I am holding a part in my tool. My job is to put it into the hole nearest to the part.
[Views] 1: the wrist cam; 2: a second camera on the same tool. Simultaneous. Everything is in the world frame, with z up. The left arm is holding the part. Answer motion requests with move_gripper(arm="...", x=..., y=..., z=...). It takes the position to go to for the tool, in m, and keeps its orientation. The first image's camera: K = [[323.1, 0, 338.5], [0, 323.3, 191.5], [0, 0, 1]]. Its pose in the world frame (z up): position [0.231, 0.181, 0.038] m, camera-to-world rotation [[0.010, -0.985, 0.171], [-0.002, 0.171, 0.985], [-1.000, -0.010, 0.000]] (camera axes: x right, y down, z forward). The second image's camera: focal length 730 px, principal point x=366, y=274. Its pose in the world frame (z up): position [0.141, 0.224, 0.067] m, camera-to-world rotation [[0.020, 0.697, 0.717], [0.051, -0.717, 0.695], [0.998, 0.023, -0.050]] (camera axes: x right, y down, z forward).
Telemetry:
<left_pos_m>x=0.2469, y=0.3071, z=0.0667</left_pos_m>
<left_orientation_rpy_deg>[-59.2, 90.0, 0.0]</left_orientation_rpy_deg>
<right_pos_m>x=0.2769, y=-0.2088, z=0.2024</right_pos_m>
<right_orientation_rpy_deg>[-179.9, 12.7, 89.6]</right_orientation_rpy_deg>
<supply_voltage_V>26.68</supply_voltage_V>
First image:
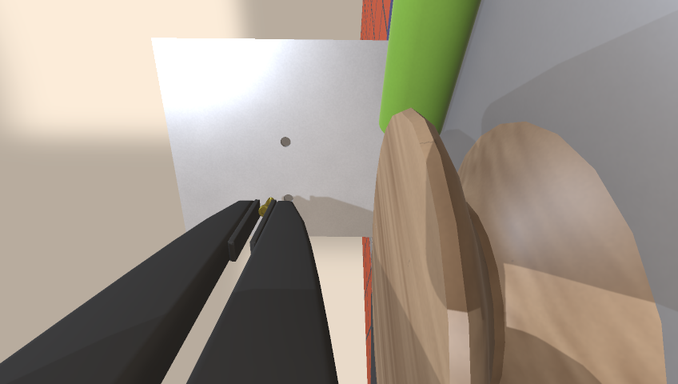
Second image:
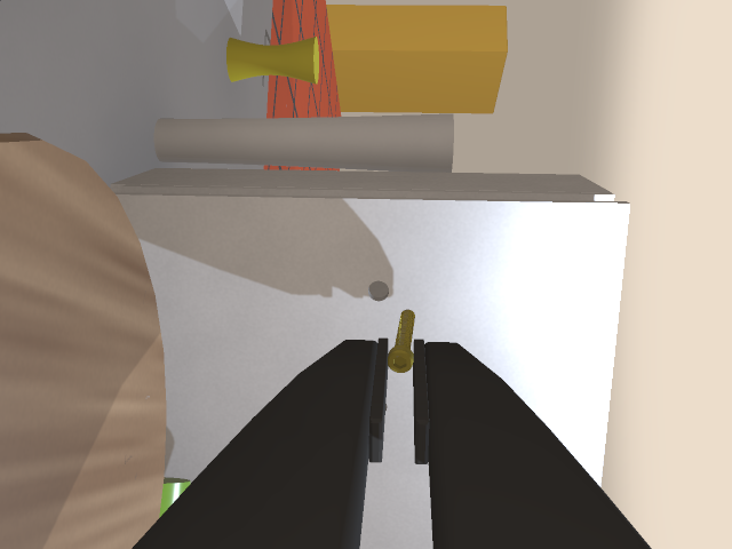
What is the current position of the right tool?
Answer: x=0.2769, y=-0.2088, z=0.2024
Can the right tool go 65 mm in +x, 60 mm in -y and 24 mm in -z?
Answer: move_gripper(arm="right", x=0.3419, y=-0.2688, z=0.1784)
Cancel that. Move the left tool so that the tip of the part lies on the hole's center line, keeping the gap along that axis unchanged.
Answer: move_gripper(arm="left", x=0.2447, y=0.3084, z=0.0604)
